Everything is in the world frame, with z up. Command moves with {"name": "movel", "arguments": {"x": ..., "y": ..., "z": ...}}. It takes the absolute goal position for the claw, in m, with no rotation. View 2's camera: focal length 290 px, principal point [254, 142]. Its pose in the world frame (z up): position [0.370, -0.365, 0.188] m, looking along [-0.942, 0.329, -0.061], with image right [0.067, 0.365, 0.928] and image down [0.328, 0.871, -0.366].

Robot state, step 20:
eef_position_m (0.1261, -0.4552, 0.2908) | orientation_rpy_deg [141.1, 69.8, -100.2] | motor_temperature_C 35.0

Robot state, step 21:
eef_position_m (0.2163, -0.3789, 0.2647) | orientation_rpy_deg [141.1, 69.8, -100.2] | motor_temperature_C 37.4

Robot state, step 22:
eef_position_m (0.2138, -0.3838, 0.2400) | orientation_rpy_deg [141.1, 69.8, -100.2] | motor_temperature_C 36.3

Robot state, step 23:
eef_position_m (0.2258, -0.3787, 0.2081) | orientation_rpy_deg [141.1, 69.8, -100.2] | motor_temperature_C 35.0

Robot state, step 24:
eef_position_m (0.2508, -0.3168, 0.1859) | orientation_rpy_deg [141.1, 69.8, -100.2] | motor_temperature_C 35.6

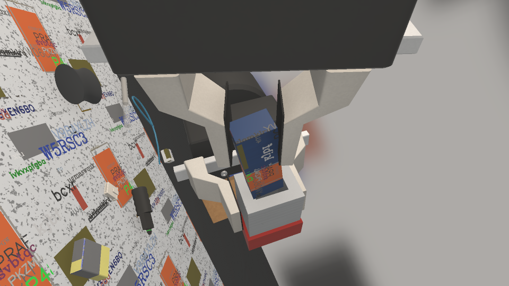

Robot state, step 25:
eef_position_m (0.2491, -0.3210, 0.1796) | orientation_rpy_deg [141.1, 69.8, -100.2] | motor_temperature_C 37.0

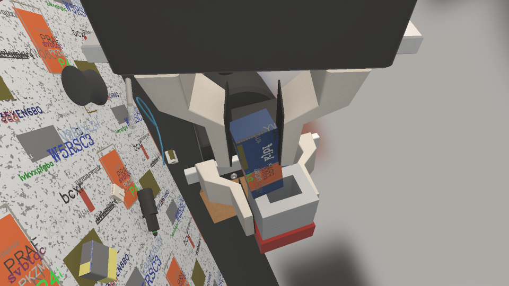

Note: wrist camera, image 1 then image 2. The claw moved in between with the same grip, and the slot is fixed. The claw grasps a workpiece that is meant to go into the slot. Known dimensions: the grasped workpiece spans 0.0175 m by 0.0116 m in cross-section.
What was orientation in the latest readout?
[141.1, 69.8, -100.2]
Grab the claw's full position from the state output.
(0.2491, -0.3210, 0.1796)
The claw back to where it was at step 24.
{"name": "movel", "arguments": {"x": 0.2508, "y": -0.3168, "z": 0.1859}}
